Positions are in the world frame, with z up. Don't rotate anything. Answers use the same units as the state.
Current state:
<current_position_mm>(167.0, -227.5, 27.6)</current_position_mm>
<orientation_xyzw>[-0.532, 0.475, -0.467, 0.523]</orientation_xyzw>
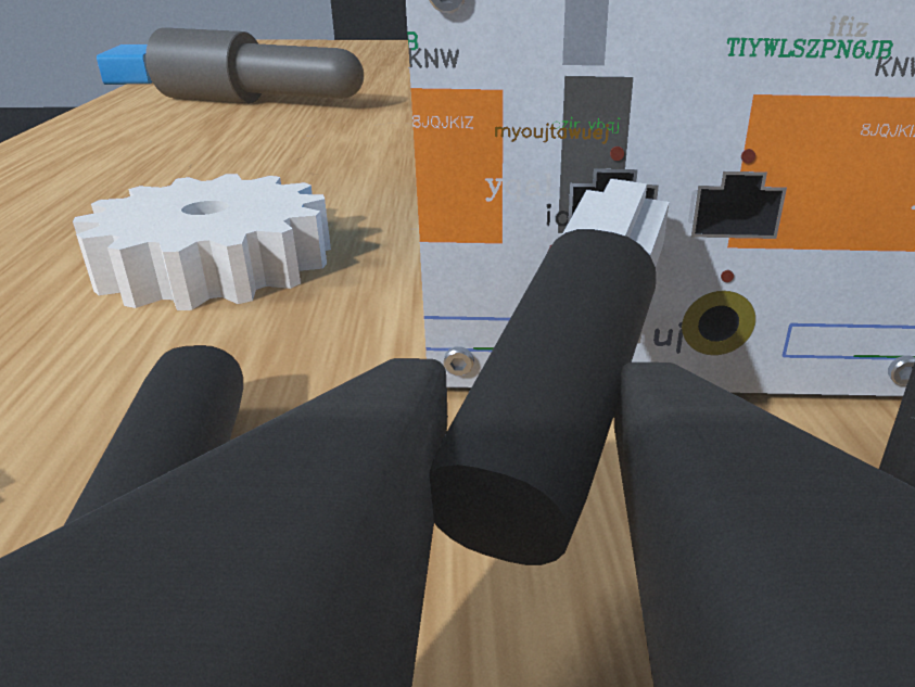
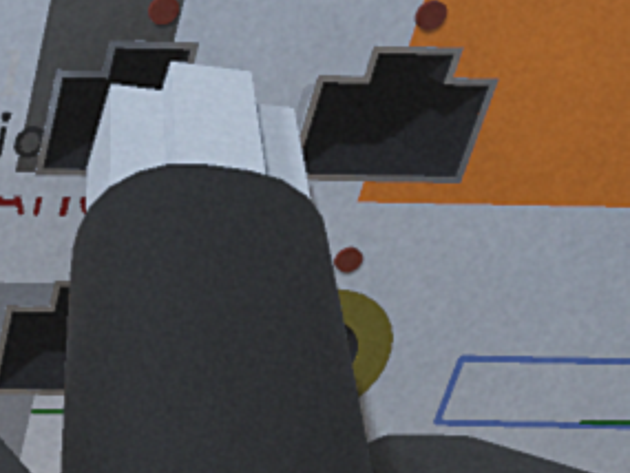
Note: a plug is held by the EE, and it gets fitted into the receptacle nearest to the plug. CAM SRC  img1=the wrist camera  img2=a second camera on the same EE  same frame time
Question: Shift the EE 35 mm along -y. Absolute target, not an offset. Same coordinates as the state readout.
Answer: (167.0, -262.5, 27.6)
